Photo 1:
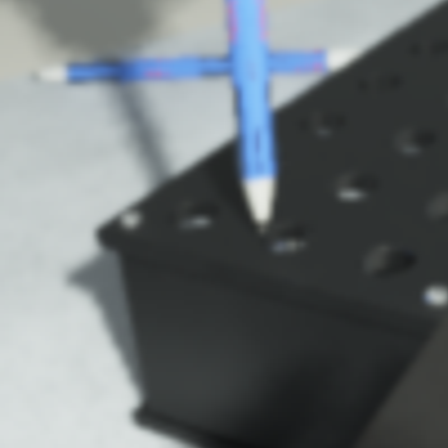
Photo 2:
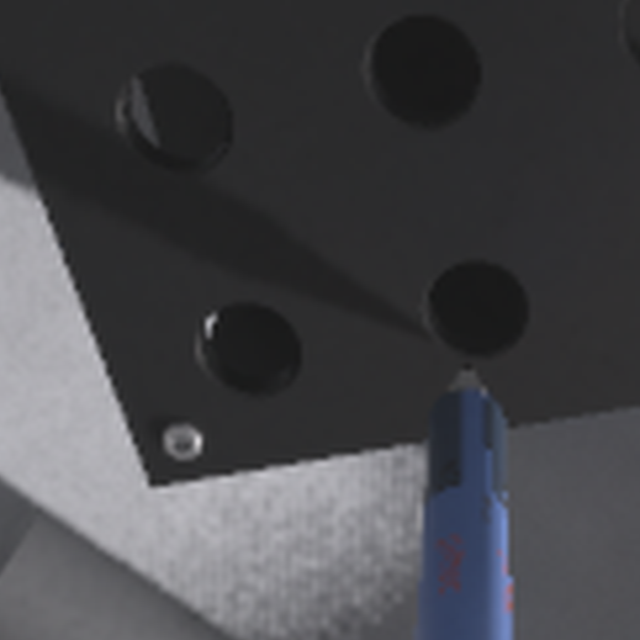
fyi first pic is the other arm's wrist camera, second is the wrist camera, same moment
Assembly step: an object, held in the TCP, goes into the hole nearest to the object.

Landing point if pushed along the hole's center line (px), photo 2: (467,355)
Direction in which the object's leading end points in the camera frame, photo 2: [-0.03, -0.58, 0.82]
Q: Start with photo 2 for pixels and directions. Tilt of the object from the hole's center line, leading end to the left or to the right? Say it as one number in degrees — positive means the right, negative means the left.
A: -2
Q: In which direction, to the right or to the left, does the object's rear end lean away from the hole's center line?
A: Right
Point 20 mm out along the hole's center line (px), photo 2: (468,403)
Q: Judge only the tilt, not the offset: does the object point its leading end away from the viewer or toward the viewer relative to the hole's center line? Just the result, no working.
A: Away
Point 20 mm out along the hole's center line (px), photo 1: (273,142)
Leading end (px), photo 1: (262,232)
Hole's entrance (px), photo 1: (285,236)
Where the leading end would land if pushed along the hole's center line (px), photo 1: (264,244)
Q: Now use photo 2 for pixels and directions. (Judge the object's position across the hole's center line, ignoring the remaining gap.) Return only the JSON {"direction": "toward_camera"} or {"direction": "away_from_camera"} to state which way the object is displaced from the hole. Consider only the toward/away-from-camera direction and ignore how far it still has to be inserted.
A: {"direction": "away_from_camera"}
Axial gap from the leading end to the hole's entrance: 2.7 mm
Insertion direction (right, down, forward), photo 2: [0.00, -0.60, 0.80]
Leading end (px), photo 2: (466,366)
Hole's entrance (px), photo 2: (475,310)
